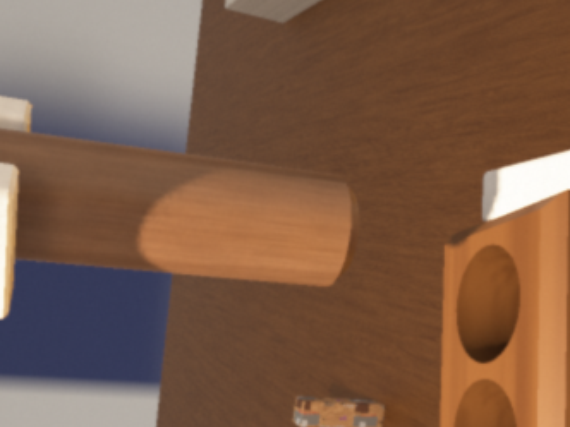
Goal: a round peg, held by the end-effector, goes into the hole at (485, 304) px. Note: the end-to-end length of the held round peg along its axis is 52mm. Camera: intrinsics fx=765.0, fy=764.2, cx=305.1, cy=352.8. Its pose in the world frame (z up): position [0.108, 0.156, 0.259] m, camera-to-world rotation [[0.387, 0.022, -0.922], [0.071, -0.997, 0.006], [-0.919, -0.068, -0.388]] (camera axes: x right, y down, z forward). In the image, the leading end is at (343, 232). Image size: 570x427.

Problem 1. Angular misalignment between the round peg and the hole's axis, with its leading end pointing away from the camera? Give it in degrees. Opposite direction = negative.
0.0
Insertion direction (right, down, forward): [0.95, 0.06, 0.31]
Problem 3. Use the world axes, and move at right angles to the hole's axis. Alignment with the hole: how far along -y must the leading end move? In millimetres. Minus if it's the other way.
7.9
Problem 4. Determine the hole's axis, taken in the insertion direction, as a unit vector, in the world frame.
[0.08, 0.01, -1.00]
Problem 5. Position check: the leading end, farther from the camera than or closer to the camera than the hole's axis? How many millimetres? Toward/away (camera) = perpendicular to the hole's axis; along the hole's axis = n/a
0.5 mm closer
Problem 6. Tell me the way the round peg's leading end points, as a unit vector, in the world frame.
[0.08, 0.01, -1.00]
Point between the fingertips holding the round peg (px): (20, 200)
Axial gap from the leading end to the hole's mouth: 23.7 mm
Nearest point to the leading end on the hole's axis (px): (336, 291)
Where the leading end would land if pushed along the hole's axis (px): (494, 249)
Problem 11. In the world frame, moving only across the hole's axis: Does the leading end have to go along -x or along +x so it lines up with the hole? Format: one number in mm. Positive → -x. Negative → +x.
1.5
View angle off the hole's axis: 59.0 degrees
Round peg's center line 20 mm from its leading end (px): (198, 216)
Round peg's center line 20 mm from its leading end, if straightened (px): (198, 216)
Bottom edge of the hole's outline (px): (478, 362)
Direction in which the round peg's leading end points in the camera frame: [0.95, 0.06, 0.31]
